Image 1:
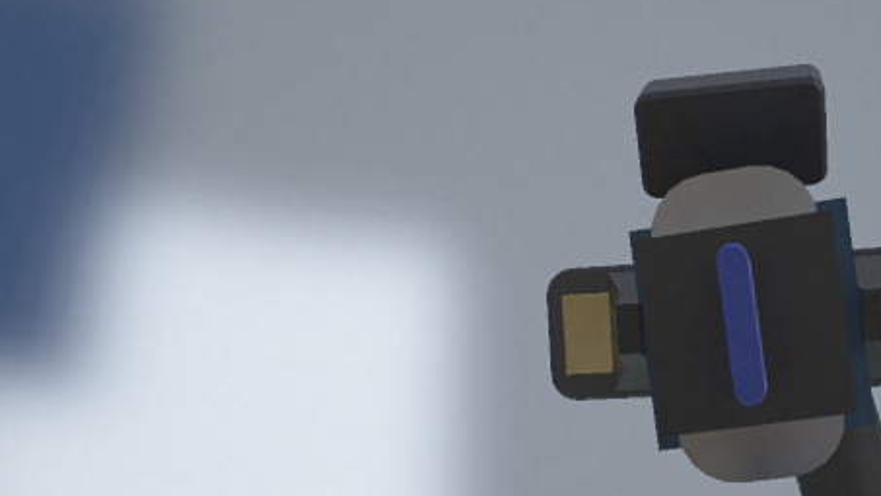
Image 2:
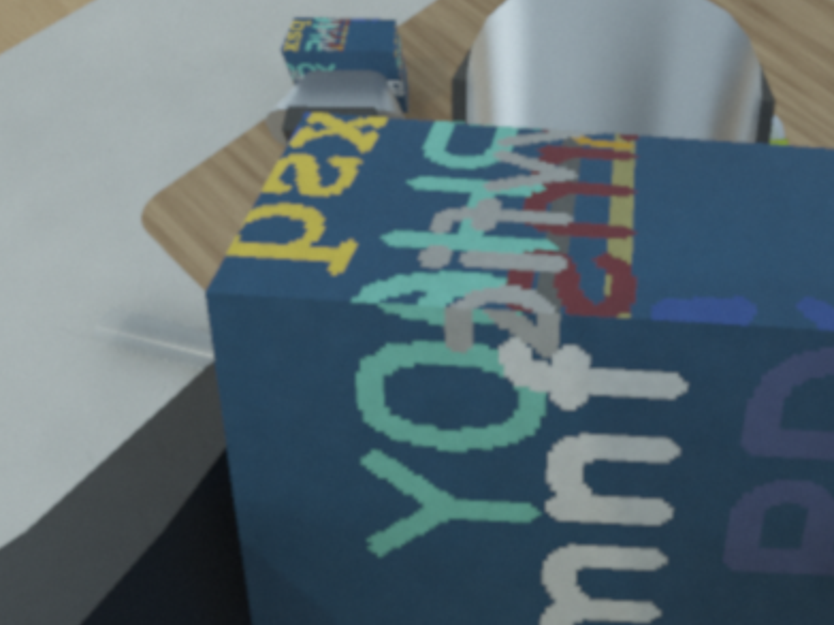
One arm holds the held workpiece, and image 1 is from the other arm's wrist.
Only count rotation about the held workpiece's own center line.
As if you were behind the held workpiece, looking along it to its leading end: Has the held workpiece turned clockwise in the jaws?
yes
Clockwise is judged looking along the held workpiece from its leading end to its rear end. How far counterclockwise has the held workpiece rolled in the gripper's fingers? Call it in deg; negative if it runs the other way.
5
